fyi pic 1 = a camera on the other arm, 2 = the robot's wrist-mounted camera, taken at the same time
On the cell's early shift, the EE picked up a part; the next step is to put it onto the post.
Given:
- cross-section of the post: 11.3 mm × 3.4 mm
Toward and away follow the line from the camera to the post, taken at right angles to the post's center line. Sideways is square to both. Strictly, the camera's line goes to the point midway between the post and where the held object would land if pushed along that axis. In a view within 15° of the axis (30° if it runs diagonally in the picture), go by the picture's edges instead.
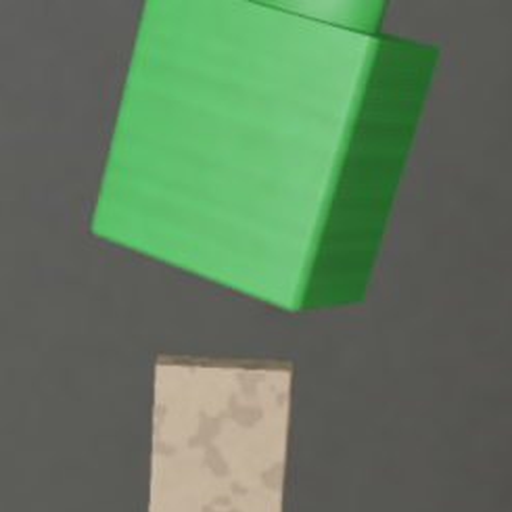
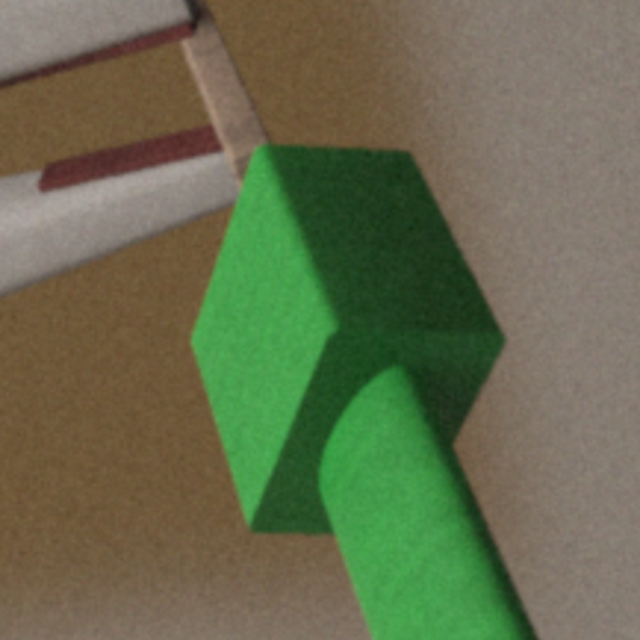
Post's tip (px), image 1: (224, 363)
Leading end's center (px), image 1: (226, 267)
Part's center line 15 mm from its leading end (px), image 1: (276, 83)
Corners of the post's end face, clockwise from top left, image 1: (157, 355), (291, 361), (292, 371), (155, 365)
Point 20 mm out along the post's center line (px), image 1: (238, 116)
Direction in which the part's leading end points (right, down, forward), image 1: [-0.24, 0.89, 0.38]
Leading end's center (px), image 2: (296, 251)
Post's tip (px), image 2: (273, 209)
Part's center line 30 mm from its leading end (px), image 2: (412, 543)
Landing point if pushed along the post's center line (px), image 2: (276, 205)
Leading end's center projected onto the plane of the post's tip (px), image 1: (220, 362)
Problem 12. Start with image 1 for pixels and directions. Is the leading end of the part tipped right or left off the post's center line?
Left
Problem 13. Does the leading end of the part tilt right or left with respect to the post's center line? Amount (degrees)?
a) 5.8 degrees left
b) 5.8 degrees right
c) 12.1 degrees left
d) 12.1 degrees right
c
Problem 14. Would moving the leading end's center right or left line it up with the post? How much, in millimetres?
0 mm
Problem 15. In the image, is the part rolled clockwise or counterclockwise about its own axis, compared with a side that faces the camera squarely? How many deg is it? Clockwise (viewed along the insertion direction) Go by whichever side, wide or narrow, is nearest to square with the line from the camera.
Clockwise, 28.5 degrees
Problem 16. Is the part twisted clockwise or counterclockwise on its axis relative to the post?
Clockwise
